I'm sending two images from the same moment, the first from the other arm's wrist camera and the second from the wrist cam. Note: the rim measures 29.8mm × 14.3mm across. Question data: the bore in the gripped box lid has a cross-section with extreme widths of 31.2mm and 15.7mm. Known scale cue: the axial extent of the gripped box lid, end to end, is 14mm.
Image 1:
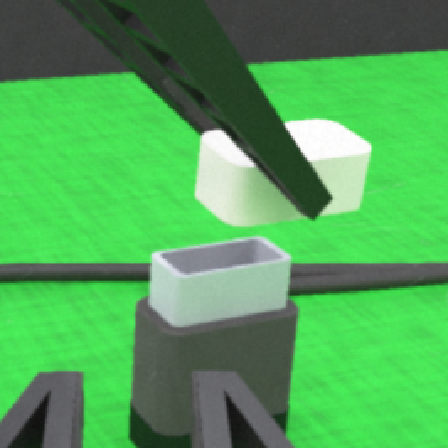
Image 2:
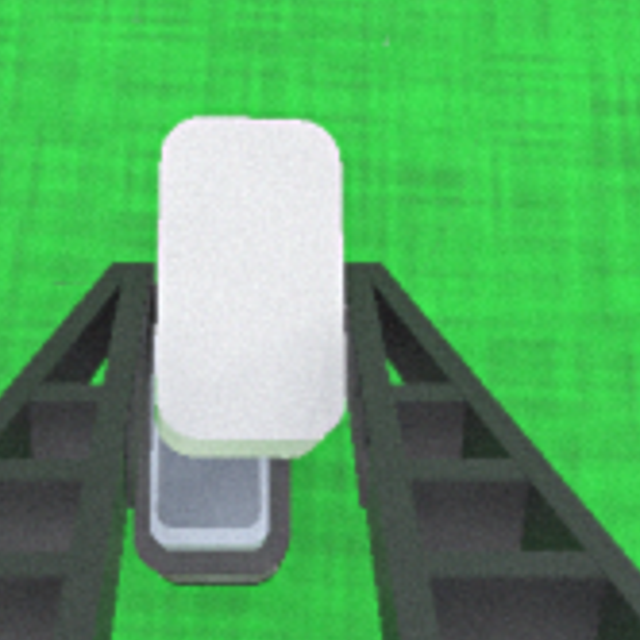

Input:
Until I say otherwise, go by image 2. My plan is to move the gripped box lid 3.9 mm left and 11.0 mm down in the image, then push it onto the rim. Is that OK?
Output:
Not yet. Swing the gripped box lid's back end 4.5° left, pivoting on its bottom. Then make that move, and guide it straight on.
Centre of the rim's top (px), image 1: [221, 256]
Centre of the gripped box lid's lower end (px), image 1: [277, 200]
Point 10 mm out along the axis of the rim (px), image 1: [225, 214]
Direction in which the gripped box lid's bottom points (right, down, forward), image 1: [-0.08, 0.87, 0.49]
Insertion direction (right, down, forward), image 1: [-0.04, 0.90, 0.43]
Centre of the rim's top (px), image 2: [210, 418]
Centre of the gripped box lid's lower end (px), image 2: [241, 304]
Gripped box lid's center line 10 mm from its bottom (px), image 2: [248, 281]
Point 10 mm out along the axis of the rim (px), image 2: [207, 404]
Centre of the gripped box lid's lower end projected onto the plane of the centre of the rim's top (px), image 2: [241, 330]
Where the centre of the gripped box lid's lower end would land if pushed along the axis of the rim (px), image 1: [272, 255]
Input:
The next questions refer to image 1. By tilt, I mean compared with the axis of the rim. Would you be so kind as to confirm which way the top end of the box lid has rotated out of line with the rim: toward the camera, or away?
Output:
Toward
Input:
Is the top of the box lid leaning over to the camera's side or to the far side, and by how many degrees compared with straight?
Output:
To the camera's side, 3.8 degrees.
